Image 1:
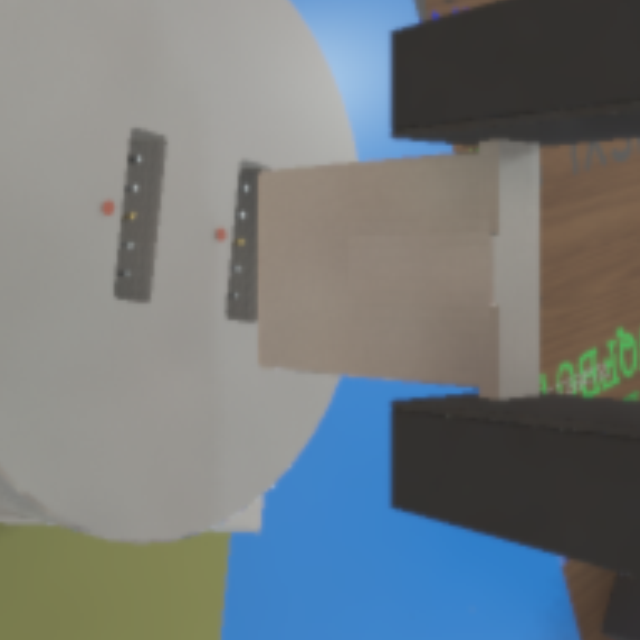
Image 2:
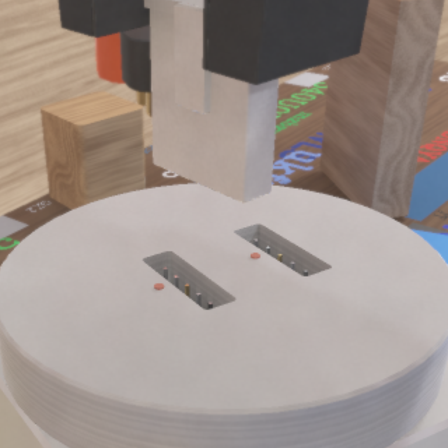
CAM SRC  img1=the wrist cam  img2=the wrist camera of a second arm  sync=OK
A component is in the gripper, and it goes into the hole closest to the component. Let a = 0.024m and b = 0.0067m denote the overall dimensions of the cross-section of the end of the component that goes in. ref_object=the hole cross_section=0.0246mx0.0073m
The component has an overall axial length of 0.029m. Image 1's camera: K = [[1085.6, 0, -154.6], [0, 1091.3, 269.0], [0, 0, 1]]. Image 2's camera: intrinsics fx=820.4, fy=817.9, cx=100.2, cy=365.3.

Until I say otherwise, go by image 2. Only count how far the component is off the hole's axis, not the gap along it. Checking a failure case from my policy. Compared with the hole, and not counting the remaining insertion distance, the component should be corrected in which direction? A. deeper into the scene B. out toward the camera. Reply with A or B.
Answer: A

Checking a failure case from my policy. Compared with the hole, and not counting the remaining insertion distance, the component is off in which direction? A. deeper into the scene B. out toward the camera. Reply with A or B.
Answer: B

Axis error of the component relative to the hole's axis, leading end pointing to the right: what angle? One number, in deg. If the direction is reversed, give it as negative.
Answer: 0

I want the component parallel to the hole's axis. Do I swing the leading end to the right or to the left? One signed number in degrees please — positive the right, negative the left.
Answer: 0

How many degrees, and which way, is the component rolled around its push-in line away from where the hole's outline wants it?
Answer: 8° counterclockwise.

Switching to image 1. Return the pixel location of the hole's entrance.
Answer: (140, 215)

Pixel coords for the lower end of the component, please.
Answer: (275, 269)

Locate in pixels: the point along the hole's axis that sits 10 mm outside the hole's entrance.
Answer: (195, 212)

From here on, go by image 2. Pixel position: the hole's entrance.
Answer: (187, 278)

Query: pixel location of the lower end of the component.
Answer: (209, 177)

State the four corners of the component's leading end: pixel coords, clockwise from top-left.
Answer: (151, 164), (179, 154), (272, 192), (243, 204)

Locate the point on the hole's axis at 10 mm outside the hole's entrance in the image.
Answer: (187, 233)

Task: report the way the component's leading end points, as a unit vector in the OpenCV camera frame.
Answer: [0.06, 0.81, 0.58]

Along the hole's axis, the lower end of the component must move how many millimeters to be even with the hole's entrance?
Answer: 24.0 mm

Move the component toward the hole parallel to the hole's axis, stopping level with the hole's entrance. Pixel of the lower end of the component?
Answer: (207, 295)

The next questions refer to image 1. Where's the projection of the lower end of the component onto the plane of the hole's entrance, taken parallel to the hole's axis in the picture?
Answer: (133, 270)
